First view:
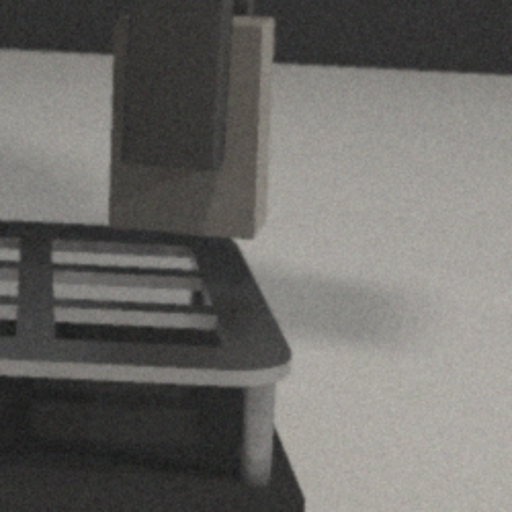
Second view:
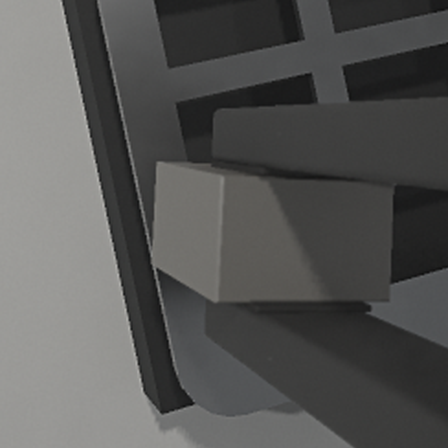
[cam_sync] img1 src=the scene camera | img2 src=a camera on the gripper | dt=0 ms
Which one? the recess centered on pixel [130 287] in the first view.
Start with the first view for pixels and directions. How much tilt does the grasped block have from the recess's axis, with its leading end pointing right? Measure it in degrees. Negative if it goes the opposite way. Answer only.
2
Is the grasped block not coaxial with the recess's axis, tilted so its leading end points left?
No
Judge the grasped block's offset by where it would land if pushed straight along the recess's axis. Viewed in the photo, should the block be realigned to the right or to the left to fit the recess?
Left
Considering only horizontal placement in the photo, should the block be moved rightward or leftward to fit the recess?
It should be moved leftward.
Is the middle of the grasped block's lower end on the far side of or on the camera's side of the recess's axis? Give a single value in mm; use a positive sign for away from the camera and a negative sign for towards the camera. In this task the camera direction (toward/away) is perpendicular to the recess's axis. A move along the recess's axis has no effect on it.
12.1
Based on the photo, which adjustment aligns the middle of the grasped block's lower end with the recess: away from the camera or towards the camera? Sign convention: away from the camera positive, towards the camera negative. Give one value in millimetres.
-12.1
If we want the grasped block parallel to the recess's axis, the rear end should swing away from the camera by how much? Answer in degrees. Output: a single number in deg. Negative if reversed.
-1
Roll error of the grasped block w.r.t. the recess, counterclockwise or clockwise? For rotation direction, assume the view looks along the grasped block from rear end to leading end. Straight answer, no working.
Clockwise
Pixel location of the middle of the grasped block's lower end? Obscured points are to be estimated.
(188, 225)
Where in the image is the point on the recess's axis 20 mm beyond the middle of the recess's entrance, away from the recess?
(137, 173)
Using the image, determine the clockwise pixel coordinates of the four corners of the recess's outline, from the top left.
(53, 270), (202, 278), (212, 305), (54, 297)
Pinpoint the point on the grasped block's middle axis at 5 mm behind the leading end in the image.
(189, 197)
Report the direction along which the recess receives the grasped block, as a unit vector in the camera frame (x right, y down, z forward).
[-0.05, 0.99, 0.10]
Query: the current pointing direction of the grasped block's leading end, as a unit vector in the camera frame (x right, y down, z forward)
[-0.03, 1.00, 0.08]
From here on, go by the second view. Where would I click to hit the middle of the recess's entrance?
(255, 135)
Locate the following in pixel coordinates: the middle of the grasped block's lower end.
(226, 214)
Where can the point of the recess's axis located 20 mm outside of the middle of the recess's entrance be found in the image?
(291, 136)
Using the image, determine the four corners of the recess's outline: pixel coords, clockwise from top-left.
(175, 102), (311, 72), (331, 166), (195, 200)
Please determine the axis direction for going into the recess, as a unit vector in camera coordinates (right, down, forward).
[-0.27, 0.07, 0.96]
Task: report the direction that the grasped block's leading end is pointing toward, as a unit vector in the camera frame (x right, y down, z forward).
[-0.30, 0.06, 0.95]
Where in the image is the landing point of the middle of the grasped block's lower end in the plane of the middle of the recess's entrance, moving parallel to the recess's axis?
(213, 209)
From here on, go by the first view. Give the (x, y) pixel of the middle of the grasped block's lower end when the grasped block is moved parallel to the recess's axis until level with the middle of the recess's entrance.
(185, 274)
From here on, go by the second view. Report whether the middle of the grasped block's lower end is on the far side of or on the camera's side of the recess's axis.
Camera's side
